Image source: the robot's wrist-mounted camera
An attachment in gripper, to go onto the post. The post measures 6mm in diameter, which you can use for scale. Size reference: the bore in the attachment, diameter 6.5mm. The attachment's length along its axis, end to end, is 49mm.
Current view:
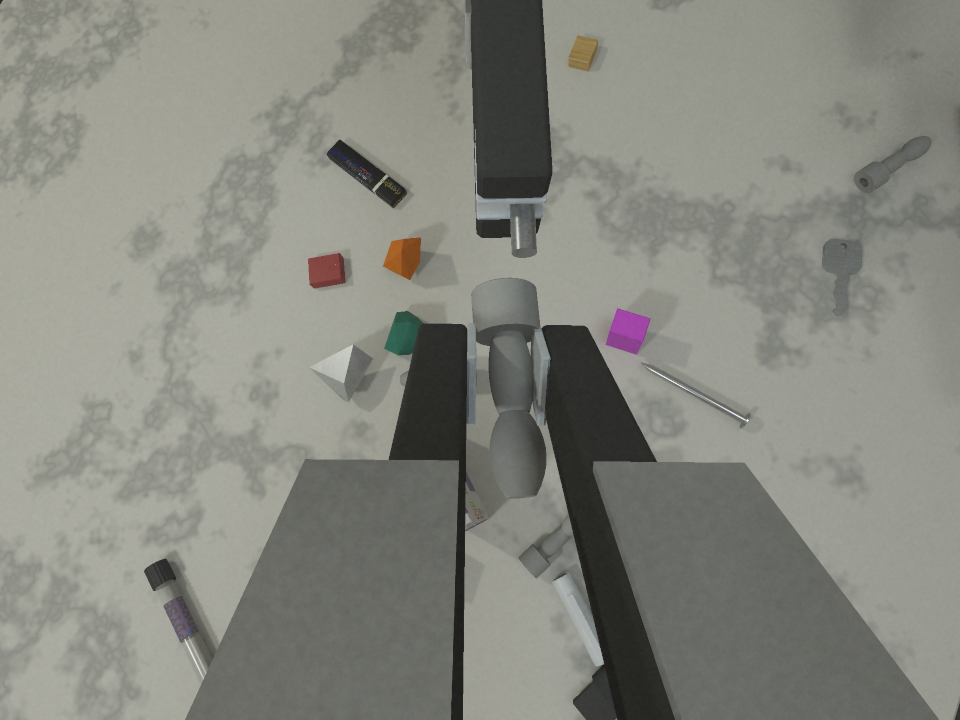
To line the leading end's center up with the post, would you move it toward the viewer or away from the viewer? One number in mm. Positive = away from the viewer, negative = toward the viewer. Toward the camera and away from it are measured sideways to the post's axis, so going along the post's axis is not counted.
-5

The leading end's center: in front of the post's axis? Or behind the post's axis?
Behind

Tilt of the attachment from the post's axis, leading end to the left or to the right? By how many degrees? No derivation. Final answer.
Left, 3°

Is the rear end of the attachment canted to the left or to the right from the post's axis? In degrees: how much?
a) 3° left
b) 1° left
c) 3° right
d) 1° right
c

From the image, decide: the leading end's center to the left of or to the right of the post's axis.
Left

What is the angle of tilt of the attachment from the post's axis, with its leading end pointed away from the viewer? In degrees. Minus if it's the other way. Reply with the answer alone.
4

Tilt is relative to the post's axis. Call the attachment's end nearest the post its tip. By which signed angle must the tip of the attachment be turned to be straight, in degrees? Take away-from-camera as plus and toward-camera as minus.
-4°
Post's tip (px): (524, 253)
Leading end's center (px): (503, 291)
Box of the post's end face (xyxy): [511, 247, 537, 257]
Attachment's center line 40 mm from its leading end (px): (518, 457)
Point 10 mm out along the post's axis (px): (526, 293)
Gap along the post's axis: 7 mm
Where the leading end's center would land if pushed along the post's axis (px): (502, 262)
